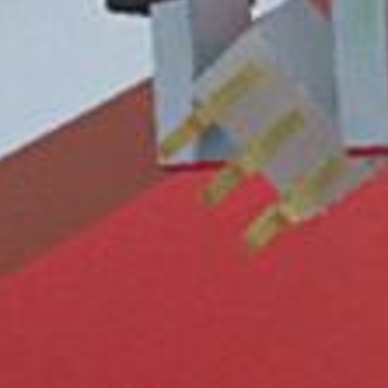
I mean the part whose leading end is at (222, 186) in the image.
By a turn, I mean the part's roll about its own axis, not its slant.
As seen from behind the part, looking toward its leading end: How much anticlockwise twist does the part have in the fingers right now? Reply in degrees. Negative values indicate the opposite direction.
-25

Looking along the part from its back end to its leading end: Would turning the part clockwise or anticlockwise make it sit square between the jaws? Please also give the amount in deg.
Anticlockwise, 25°

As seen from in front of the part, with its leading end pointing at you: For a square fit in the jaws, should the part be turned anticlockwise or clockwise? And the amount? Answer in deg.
Clockwise, 25°
